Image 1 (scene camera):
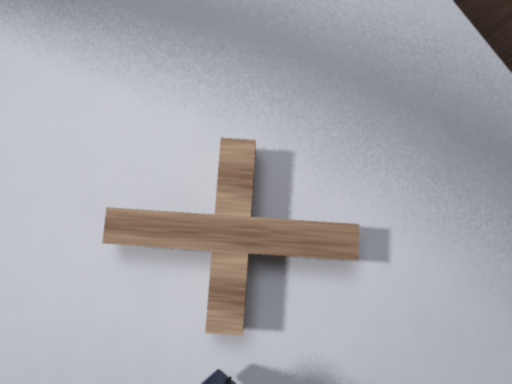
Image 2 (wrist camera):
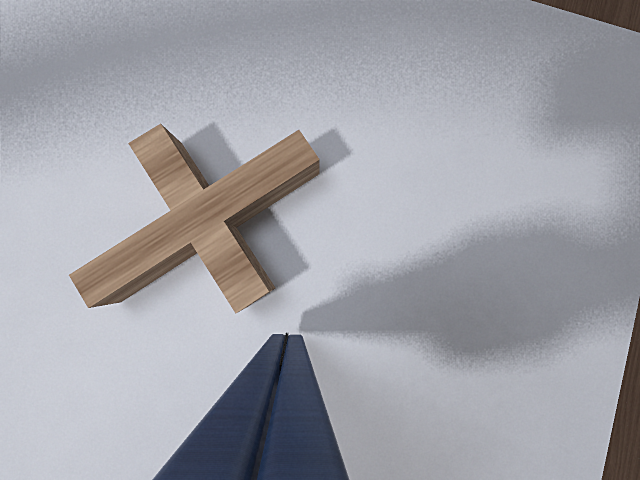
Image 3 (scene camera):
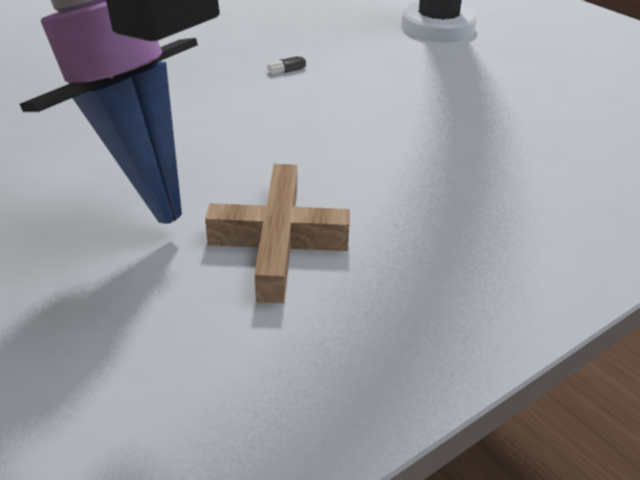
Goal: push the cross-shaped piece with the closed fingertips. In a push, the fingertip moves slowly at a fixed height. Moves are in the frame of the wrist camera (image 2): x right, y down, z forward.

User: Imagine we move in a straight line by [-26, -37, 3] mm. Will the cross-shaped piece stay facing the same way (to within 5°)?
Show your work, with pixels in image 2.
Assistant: The push goes from [287, 342] to [238, 269].
In image 2, it goes mostly up.
The center of mass is at [206, 219].
The push's line passes through the center of mass.
Pushing up, through the center of mass, slides it with almost no turn.
Answer: Yes

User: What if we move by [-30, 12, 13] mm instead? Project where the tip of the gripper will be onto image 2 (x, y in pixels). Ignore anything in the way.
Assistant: [235, 355]

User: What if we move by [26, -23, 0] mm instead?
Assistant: [337, 297]
